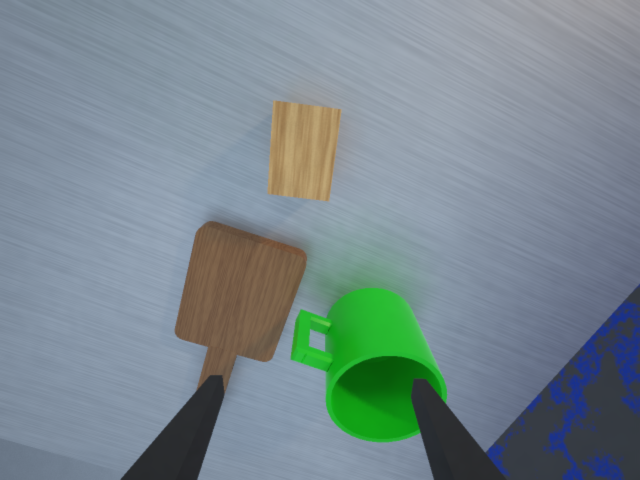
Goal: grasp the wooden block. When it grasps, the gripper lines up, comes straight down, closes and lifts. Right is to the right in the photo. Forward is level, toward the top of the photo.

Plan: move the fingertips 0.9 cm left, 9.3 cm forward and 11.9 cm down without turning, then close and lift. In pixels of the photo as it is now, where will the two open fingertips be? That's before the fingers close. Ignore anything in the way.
(249, 116) and (362, 118)

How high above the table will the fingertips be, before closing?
3.1 cm

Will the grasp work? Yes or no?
Yes

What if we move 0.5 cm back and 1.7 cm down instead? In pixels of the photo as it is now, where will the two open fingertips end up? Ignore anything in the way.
(236, 362) and (400, 365)

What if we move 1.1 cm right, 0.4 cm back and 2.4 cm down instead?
(264, 347) and (421, 350)

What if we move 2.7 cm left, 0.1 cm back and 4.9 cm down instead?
(199, 311) and (335, 313)

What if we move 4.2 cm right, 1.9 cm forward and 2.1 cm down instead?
(335, 308) and (505, 311)

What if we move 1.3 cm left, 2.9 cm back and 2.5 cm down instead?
(218, 388) and (364, 390)

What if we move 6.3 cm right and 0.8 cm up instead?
(399, 402) and (601, 406)

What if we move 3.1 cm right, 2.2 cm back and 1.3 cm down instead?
(308, 401) and (470, 404)

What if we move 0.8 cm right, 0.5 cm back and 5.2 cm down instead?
(269, 313) and (401, 316)
